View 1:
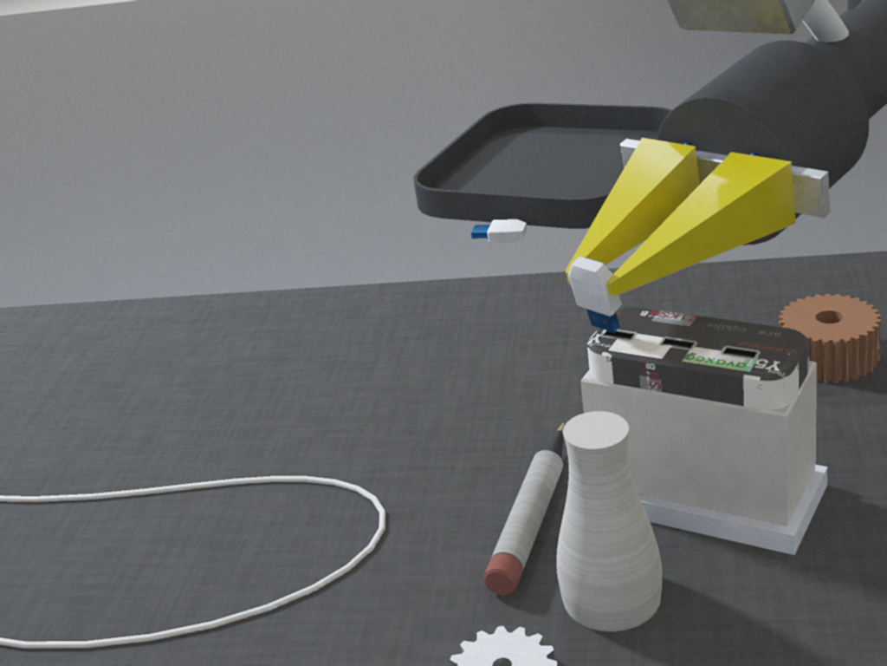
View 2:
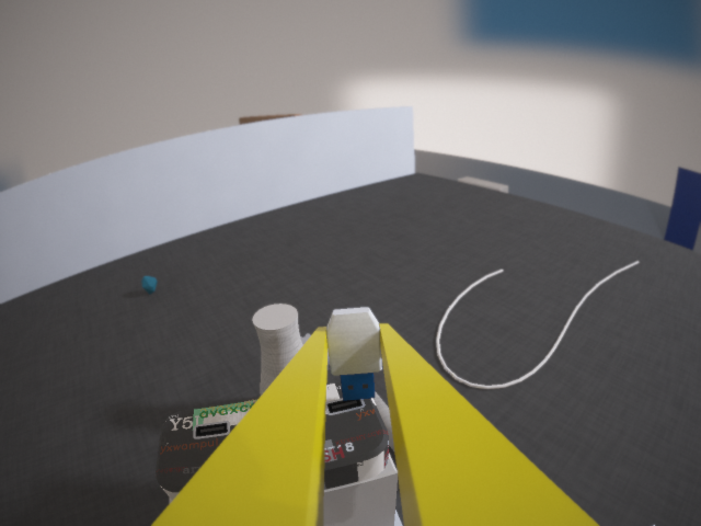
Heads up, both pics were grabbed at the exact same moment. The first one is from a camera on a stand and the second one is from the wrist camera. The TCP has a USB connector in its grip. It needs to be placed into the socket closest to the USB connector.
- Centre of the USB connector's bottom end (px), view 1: [605, 326]
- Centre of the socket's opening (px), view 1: [618, 334]
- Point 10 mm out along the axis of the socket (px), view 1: [617, 313]
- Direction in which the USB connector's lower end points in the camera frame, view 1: [0.30, 0.72, 0.63]
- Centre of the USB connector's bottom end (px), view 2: [359, 396]
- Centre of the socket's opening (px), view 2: [344, 404]
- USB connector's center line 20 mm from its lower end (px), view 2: [354, 348]
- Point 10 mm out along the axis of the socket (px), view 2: [342, 386]
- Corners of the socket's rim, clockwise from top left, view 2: [326, 403], [359, 396], [362, 405], [329, 413]
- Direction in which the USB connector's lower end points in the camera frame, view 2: [0.09, 0.98, 0.20]
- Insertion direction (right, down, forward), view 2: [0.06, 0.89, 0.44]
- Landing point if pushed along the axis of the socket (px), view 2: [359, 401]
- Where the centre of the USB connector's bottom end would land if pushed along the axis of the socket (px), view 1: [606, 332]

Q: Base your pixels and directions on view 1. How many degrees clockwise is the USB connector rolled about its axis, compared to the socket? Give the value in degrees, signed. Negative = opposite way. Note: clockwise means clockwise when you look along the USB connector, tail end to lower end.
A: 13.8

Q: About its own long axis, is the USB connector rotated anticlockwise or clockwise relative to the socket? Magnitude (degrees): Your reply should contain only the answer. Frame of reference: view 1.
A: 13.8 degrees clockwise

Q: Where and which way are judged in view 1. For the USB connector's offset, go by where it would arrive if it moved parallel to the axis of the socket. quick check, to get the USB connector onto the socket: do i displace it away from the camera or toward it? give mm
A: toward the camera, 3 mm

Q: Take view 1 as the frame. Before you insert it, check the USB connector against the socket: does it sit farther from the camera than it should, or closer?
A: Farther

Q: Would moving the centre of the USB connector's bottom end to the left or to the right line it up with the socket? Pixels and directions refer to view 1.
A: Right

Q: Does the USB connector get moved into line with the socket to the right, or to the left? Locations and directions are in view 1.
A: right

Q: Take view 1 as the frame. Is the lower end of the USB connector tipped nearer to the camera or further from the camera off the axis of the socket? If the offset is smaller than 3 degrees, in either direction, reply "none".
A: Further

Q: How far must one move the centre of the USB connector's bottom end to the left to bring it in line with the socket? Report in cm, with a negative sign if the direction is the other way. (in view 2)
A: 0.6

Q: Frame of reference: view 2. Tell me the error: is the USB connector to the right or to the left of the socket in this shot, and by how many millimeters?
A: To the right, 6 millimeters
